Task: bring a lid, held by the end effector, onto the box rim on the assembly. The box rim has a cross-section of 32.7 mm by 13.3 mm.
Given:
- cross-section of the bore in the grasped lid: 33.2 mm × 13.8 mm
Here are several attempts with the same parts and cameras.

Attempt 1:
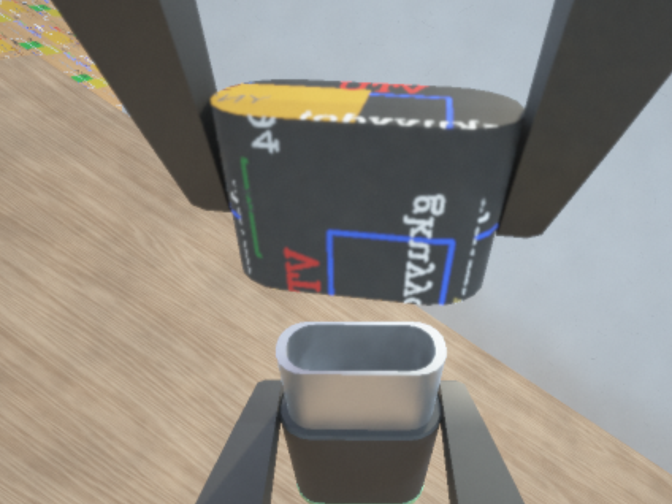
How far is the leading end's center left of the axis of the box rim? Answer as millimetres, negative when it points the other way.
0.0

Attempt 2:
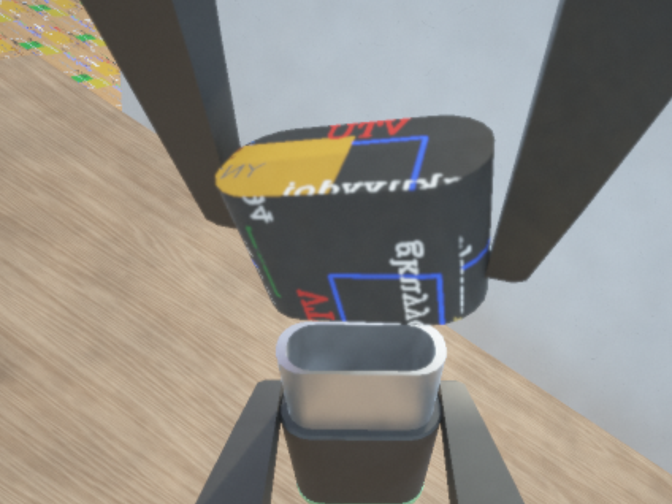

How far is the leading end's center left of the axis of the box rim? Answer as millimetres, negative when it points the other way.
-2.2

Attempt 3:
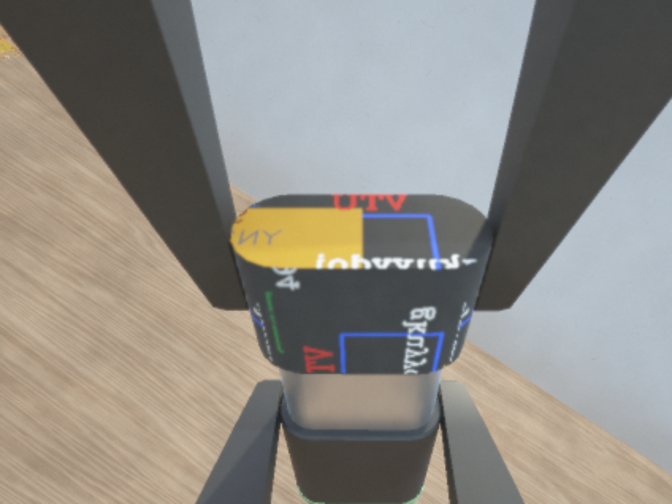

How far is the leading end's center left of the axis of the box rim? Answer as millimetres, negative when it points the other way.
0.0

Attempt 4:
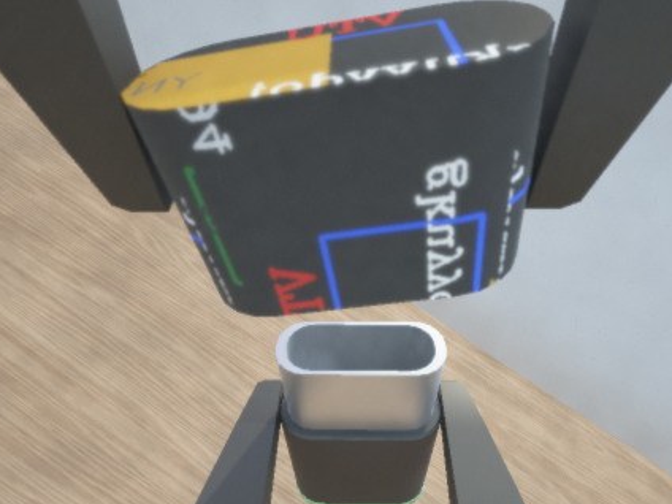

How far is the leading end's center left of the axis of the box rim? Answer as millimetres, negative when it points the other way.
-0.2

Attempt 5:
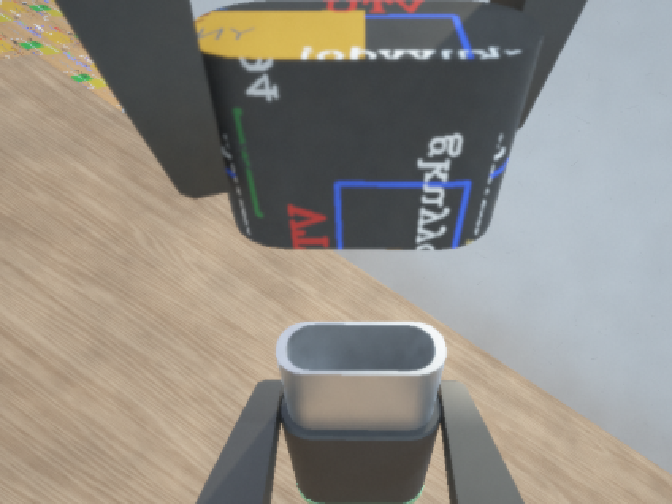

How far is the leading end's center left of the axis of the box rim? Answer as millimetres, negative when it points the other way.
-0.1

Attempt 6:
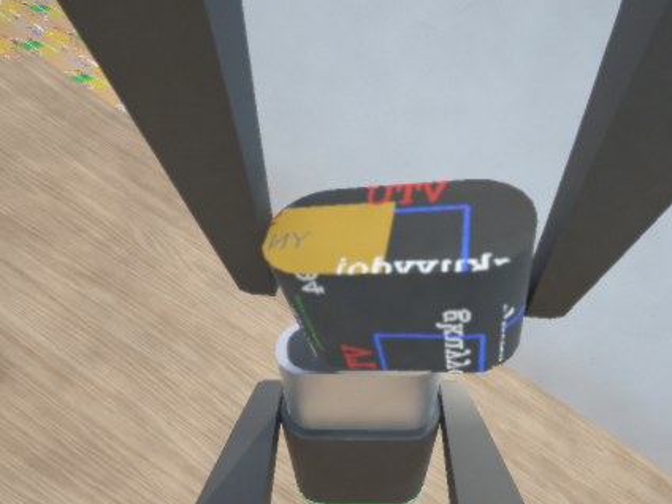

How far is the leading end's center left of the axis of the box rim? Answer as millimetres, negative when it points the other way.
-8.7

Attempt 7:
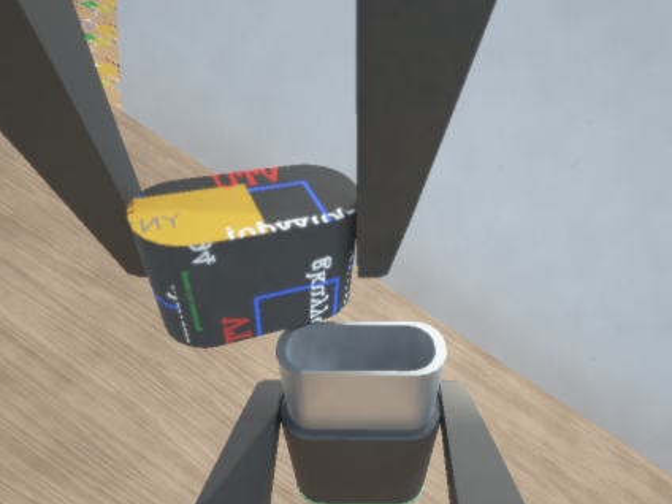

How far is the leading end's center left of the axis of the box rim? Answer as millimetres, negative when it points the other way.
+18.5

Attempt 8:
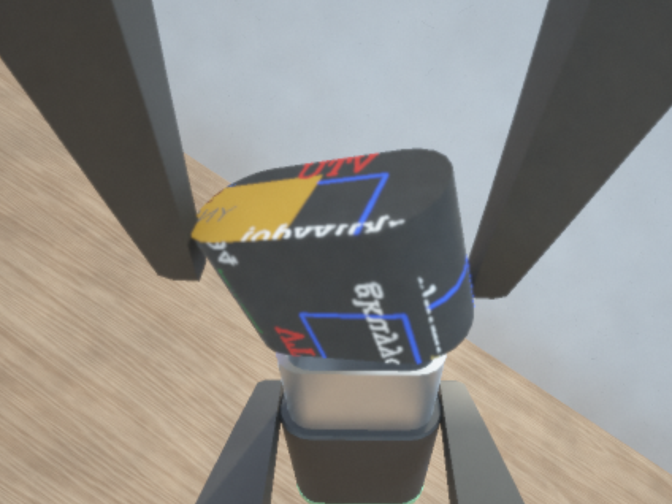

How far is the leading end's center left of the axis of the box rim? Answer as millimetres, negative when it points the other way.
+0.1
